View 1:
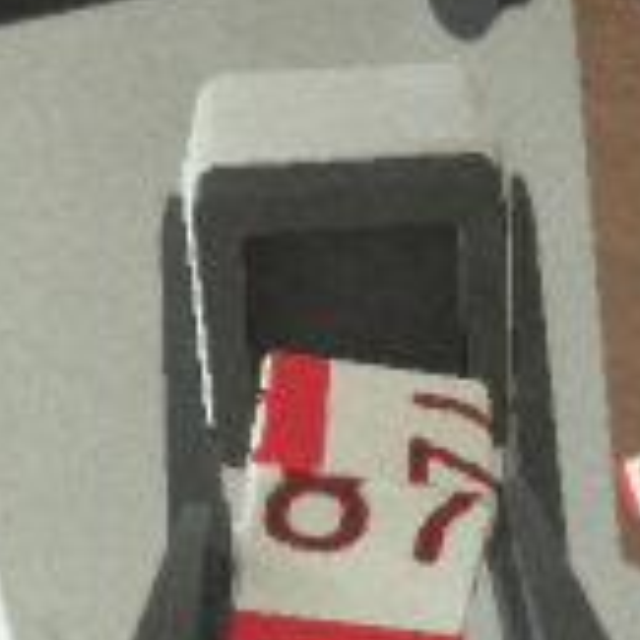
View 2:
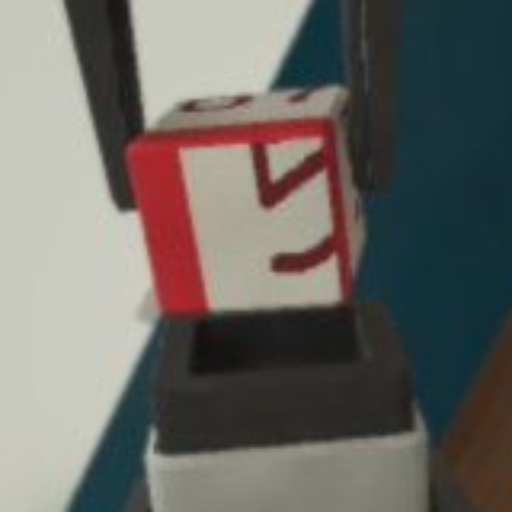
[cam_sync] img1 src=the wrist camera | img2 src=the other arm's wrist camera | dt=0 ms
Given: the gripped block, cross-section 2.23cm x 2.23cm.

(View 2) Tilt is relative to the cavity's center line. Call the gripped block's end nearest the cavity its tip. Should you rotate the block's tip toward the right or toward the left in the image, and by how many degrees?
Toward the left, 4°
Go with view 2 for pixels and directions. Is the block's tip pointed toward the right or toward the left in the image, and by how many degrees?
Toward the right, 4°
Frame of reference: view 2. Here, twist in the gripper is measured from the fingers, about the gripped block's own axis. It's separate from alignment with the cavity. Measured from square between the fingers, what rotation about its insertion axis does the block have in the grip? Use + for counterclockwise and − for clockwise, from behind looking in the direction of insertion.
-12°
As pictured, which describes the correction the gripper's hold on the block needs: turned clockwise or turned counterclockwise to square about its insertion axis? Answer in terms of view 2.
It needs to be turned counterclockwise.
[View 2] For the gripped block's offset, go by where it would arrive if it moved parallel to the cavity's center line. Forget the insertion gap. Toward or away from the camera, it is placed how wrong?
Too much toward the camera
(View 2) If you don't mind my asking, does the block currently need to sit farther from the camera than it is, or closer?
farther
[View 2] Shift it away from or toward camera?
Away
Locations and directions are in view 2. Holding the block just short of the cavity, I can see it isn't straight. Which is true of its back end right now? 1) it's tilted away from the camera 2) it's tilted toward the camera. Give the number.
2
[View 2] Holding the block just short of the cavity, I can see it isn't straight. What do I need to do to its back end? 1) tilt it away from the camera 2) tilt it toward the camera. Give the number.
1
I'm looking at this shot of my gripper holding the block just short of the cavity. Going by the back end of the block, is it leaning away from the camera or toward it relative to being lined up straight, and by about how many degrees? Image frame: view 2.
Toward the camera, 6°
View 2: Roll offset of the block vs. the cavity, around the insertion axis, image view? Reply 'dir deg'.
cw 12
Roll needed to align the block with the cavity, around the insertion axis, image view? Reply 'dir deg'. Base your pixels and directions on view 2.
ccw 12
